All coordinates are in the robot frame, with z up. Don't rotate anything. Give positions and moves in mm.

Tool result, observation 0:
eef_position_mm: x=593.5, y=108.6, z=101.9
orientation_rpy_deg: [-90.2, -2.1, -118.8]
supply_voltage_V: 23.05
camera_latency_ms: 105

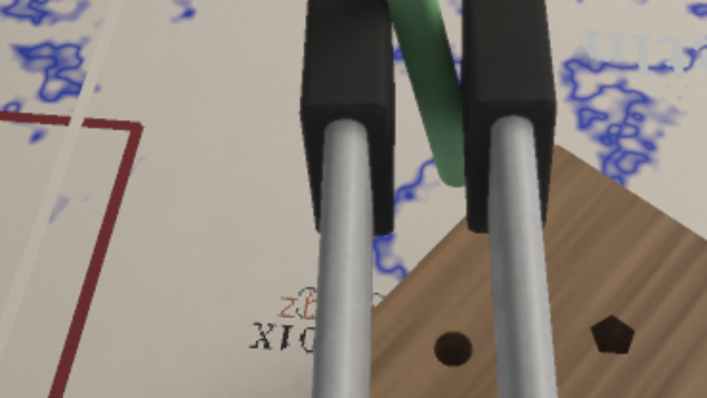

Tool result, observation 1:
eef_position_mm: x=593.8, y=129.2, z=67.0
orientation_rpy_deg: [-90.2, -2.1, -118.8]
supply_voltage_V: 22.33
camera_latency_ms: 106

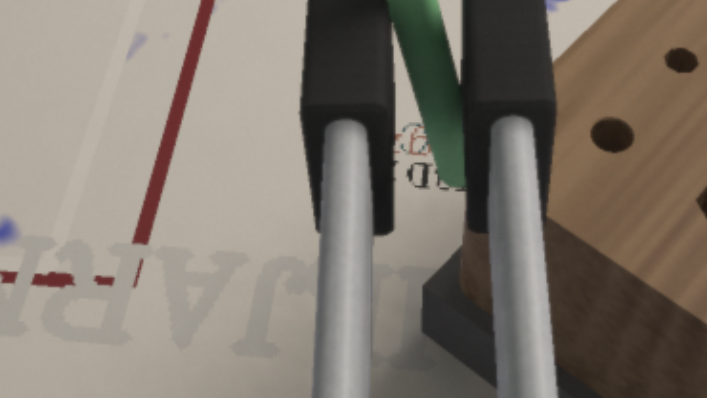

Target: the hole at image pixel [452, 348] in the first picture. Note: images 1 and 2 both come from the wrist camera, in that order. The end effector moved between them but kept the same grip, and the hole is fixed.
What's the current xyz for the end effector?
x=593.8, y=129.2, z=67.0
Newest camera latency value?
106 ms
